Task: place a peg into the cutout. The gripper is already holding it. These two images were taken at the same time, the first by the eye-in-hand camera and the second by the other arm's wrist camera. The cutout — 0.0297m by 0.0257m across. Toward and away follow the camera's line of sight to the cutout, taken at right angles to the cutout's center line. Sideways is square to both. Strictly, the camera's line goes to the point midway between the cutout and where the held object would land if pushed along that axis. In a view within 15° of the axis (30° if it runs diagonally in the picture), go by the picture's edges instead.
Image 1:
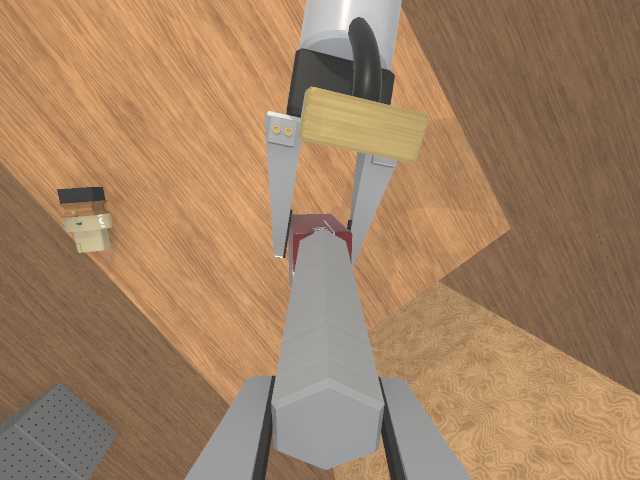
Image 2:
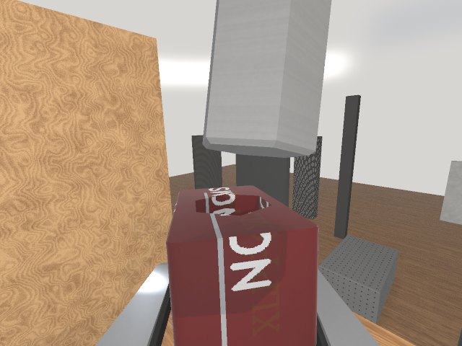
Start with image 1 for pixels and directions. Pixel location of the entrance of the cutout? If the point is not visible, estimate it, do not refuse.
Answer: [320, 276]

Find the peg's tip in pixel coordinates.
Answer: [322, 252]

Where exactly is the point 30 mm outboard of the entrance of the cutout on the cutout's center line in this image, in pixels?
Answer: [329, 296]

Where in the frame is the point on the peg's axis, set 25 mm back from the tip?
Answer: [323, 272]

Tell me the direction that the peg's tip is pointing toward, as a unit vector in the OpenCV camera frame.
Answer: [0.00, -0.35, 0.94]

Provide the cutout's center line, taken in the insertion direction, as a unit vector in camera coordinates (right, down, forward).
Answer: [-0.16, -0.26, 0.95]

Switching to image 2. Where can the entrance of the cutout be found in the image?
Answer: [231, 202]

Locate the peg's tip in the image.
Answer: [253, 151]

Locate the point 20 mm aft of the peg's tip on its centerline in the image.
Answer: [261, 73]

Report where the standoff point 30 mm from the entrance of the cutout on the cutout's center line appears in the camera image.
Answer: [228, 119]

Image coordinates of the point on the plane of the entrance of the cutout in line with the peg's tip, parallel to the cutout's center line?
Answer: [254, 223]

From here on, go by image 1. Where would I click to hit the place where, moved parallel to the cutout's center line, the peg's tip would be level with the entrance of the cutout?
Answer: [317, 243]

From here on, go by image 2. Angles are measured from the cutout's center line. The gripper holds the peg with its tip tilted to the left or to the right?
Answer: The tip is tilted to the left.

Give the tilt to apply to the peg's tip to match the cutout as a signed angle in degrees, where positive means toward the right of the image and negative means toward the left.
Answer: +7°

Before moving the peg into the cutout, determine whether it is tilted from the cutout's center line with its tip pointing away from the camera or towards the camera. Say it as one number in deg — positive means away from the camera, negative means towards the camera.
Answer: -7

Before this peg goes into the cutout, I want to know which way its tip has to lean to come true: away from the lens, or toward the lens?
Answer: Away from the lens

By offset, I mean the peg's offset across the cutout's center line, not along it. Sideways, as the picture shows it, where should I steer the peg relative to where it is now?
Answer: Further left

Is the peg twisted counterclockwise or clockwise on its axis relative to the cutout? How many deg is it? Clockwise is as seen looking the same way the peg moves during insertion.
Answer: 0 degrees

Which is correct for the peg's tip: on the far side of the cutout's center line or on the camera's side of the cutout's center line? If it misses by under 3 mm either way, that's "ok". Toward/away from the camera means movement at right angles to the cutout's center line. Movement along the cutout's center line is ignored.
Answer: camera's side
